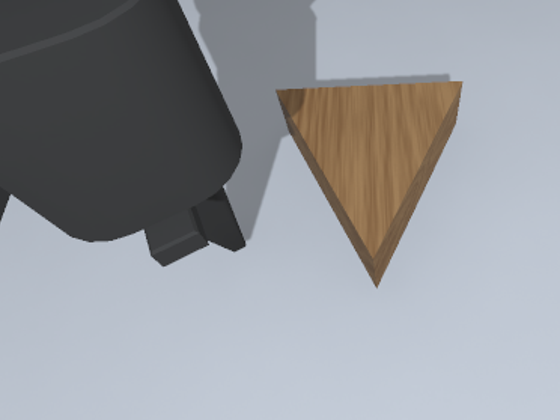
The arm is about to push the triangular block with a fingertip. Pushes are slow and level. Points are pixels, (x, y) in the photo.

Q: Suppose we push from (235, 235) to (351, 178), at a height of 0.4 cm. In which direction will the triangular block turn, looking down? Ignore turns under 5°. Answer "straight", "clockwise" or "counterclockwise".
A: straight
